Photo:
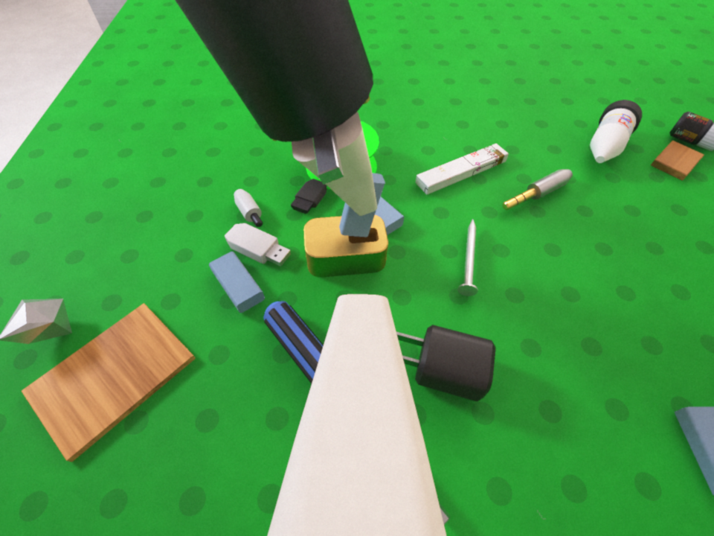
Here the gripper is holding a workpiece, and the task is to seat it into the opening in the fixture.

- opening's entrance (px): [363, 235]
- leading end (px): [353, 231]
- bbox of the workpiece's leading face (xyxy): [338, 224, 368, 237]
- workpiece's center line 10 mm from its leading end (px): [357, 218]
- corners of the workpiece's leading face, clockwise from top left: [338, 224], [365, 226], [368, 237], [341, 235]
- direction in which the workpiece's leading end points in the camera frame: [-0.23, 0.72, 0.66]
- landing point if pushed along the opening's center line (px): [353, 237]

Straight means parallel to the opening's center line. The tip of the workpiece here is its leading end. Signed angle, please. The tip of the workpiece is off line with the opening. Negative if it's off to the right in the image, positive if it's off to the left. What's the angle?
12°

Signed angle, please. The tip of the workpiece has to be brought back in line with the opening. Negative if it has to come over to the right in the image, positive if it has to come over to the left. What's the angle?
-12°

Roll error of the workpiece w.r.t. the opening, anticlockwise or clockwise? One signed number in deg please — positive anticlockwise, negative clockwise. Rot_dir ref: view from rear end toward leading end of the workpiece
2

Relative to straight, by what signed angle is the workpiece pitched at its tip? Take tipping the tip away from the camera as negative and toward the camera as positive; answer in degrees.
+12°

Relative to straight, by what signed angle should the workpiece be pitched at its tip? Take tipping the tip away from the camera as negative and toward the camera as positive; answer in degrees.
-12°

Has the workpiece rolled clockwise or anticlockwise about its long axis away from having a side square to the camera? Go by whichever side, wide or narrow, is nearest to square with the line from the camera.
anticlockwise

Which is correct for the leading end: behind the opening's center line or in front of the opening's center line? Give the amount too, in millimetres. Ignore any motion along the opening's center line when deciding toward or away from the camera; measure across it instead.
in front, 1.6 mm
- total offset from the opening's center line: 6.3 mm
